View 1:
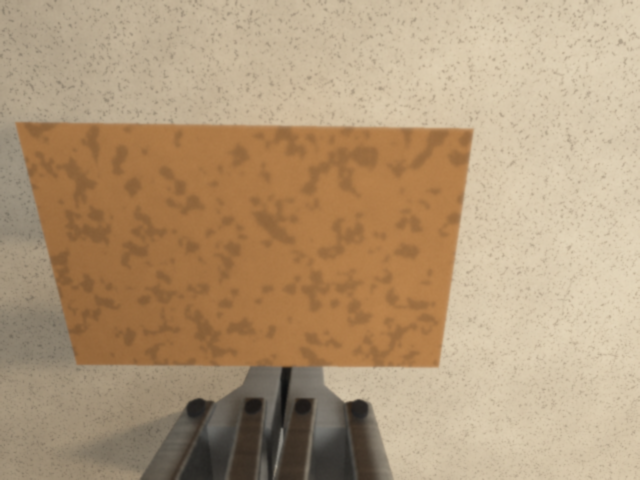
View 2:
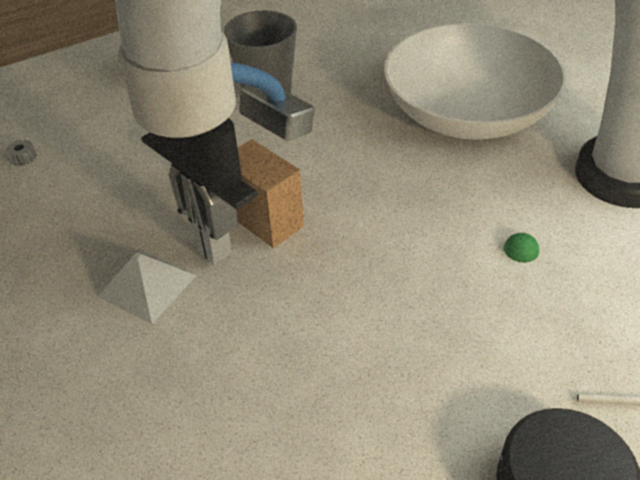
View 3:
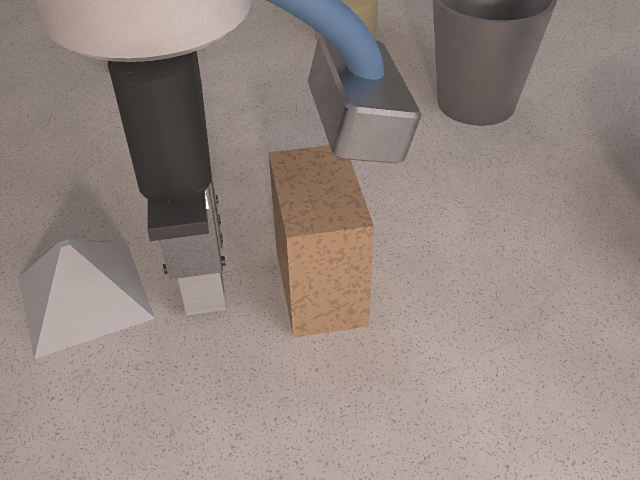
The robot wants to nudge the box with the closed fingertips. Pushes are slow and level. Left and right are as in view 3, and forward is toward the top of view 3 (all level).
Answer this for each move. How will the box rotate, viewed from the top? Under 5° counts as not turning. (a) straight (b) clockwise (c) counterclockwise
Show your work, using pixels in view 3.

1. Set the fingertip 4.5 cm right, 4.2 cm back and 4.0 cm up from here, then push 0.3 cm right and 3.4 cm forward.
Center of mass: [319, 240]
Path: [285, 307] to [295, 251]
Looking along the push, its line passes 0.9 cm left of the center of mass.
Pushing on the left turns it clockwise.
Answer: b
